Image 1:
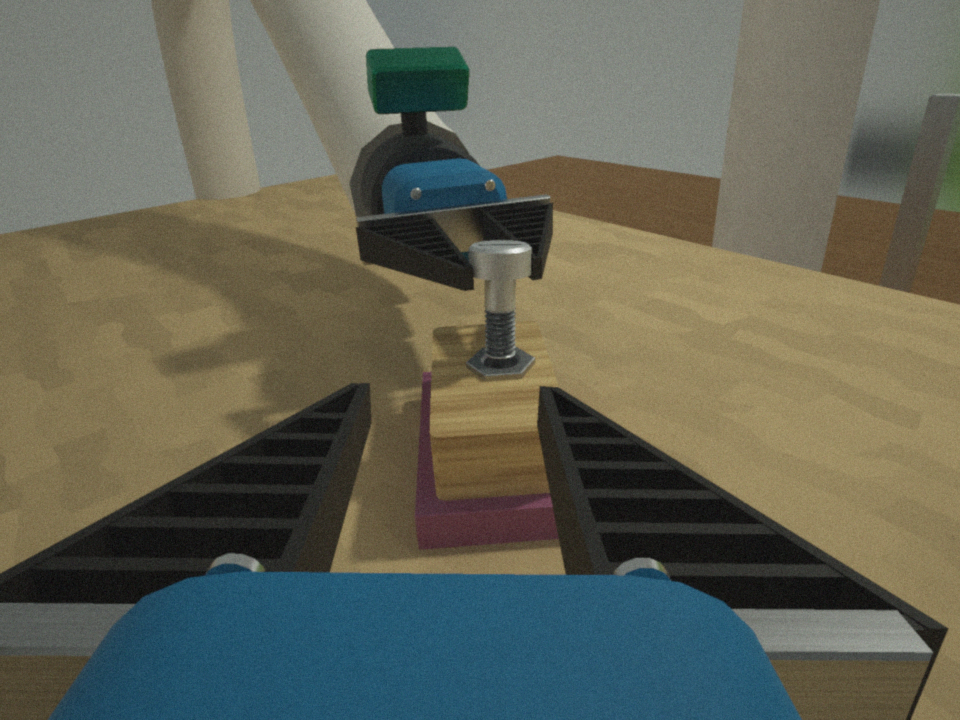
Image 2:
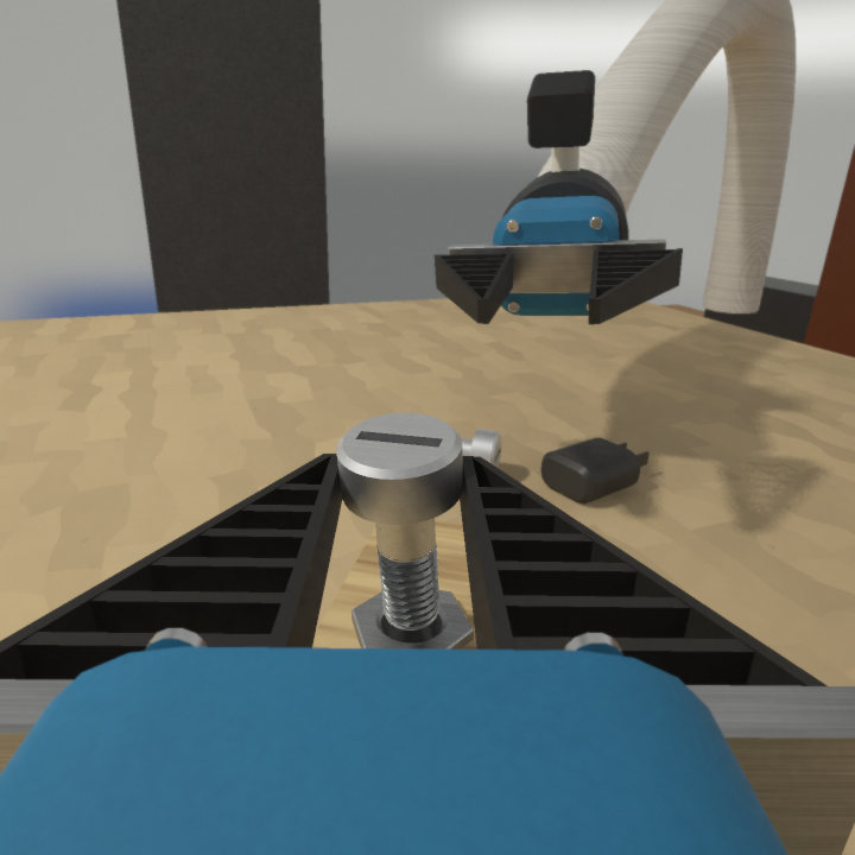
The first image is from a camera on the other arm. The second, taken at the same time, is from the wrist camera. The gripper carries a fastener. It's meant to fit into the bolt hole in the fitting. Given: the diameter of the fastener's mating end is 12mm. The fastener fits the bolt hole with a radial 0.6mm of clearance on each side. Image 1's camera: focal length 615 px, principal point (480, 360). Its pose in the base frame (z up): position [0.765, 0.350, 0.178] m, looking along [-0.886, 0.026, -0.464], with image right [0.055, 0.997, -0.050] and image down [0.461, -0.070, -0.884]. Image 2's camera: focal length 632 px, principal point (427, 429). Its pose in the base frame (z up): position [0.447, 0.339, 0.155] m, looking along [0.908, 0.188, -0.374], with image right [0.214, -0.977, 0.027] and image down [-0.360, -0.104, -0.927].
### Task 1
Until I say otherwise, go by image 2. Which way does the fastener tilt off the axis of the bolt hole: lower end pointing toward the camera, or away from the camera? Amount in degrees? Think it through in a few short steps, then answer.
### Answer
If it were straight, the fastener would be seen about 52° from end-on
It's seen about 45° from end-on
Its top leans 52 - 45 = 7° toward the camera, so its lower end points away from the camera
Answer: 7 degrees away

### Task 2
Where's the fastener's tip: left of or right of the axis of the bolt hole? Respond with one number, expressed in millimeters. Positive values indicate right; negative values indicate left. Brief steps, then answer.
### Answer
Lower end at (411, 611), bolt hole at (411, 618)
Gap along the axis ≈ 2.1 mm
Pushed straight in, it lands at (411, 618)
Its miss has a component of 0.0 px right
Scale that way ≈ 4.68 px/mm
Offset = 0.0 / 4.68 = 0.0 mm
Answer: 0.0
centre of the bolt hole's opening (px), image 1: (500, 359)
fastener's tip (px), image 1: (500, 354)
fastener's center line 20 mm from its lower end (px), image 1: (500, 304)
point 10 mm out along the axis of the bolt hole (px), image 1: (499, 336)
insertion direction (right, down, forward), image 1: [0.05, 0.88, 0.46]
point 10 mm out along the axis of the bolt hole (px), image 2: (412, 579)
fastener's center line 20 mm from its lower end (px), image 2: (406, 536)
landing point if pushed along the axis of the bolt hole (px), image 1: (500, 359)

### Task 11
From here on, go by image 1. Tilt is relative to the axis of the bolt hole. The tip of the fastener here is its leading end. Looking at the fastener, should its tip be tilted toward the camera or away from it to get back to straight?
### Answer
away
